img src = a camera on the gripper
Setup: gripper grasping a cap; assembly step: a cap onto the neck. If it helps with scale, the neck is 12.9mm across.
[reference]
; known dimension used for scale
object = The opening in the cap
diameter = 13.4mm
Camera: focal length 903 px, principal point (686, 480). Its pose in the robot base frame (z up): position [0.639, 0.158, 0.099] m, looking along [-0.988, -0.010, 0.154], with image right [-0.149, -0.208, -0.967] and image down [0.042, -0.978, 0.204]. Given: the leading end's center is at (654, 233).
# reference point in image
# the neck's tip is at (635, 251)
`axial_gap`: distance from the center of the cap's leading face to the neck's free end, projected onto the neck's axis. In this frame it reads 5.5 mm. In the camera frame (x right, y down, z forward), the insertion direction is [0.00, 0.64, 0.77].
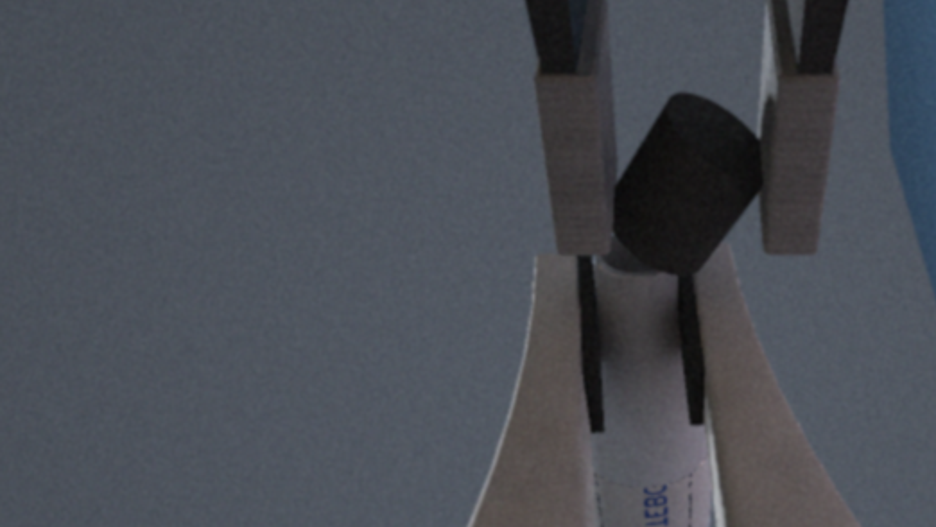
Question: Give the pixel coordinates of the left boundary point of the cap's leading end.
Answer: (603, 210)

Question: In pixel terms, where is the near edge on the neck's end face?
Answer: (635, 277)

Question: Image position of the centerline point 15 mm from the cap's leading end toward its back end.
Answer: (709, 153)

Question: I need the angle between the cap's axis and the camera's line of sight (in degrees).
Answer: 59°

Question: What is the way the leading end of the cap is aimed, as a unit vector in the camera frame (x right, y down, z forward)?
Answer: [-0.52, 0.54, 0.66]

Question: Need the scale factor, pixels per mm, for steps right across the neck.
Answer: 6.5

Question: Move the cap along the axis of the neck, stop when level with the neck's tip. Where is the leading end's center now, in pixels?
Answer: (655, 264)

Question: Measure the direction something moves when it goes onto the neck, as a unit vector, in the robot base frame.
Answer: [-0.73, -0.63, 0.25]

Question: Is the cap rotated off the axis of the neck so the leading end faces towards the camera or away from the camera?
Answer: Away

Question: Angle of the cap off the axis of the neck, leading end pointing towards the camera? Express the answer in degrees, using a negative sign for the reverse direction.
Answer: -2

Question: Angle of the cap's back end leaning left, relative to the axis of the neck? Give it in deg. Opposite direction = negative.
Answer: -31

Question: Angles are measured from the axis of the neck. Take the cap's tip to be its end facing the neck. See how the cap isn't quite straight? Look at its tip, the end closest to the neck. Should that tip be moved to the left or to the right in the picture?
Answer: Right

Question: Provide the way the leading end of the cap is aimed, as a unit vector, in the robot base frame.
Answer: [-0.55, -0.43, 0.72]

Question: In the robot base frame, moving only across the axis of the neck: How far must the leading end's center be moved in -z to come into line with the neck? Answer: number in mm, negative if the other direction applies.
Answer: -2.9

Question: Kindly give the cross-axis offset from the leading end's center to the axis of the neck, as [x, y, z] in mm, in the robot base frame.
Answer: [-1.8, 3.2, 2.9]

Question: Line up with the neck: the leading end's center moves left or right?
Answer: Left

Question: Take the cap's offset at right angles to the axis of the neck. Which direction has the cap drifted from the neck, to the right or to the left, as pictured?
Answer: It has drifted to the right.

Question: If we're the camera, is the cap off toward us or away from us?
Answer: toward us

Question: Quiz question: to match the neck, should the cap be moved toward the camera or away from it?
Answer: Away from it

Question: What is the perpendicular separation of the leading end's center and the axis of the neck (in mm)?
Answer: 4.7 mm
